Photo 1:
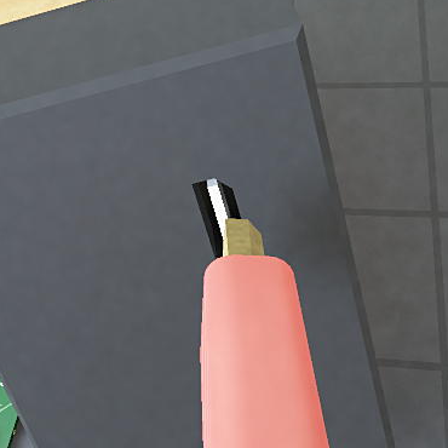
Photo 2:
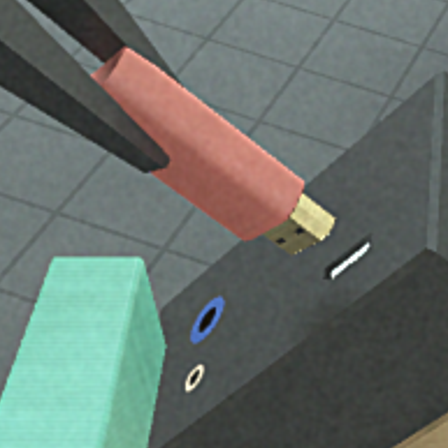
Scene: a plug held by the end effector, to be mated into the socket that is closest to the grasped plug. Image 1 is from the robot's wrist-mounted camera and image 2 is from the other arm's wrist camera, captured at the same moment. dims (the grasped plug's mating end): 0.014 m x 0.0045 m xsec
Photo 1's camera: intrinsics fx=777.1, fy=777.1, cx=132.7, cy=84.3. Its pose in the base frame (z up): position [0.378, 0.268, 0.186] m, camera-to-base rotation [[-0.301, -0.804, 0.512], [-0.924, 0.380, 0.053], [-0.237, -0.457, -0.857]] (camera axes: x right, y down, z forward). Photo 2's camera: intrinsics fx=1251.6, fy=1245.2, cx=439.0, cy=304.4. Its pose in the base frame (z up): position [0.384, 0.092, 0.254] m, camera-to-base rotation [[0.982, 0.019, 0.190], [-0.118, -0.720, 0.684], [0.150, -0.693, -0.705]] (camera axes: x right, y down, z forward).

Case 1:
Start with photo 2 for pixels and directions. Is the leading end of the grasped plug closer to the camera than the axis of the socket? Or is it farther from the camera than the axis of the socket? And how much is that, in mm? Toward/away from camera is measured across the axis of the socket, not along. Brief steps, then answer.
Photo 2: tip at (310, 239), socket at (346, 258)
Photo 1: tip at (240, 264), socket at (223, 222)
Let g be the gap along the axis, d the offset away from photo 2's camera, and s the offset downward in photo 2
s ≈ 0.9 mm
In photo 2 it looks 7.8 mm out along the axis: 0.92 g + 0.4 d = 7.8
In photo 1 it looks 1.2 mm across the axis (right is positive): -0.72 d + 0.69 s = 1.2
Solving: g = 8.8 mm, d = -0.8 mm
Answer: 0.8 mm closer
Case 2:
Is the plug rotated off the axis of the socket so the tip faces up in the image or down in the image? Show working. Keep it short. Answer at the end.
Tip at (310, 239)
30 mm back along its center line: (186, 146)
If it were straight, that would be at (183, 152)
The difference has a component of 7.3 px up in the image
At about 5.49 px/mm, that's 7.3 / 5.49 = 1.3 mm
Its tail end leans asin(1.3 / 30) = 2° that way, so its tip points down in the image
Answer: down
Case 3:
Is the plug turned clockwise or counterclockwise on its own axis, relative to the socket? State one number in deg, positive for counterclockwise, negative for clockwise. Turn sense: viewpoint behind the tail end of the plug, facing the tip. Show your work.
Across its tip, its midline runs from (307, 248) to (314, 230)
Matched to the socket, that would run from (309, 247) to (312, 232)
So it's rolled about 17° clockwise
Answer: -17
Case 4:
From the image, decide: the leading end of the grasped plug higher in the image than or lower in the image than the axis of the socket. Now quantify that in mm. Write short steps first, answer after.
Tip at (310, 239), socket at (346, 258)
Gap along the axis ≈ 8.9 mm
Pushed straight in, it lands at (345, 263)
Its miss has a component of 4.8 px down in the image
Scale that way ≈ 5.08 px/mm
Offset = 4.8 / 5.08 = 0.9 mm
Answer: 0.9 mm lower
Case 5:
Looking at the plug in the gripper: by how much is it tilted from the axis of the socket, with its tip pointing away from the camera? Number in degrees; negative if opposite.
-1
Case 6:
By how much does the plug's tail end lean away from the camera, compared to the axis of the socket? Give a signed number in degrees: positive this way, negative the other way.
+1
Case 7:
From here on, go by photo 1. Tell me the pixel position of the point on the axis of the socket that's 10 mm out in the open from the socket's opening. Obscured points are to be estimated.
(231, 270)
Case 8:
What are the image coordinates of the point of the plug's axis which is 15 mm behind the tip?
(249, 352)
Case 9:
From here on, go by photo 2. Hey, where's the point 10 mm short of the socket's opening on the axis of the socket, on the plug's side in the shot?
(307, 231)
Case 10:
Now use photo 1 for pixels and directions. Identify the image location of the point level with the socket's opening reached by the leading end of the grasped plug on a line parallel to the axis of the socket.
(232, 222)
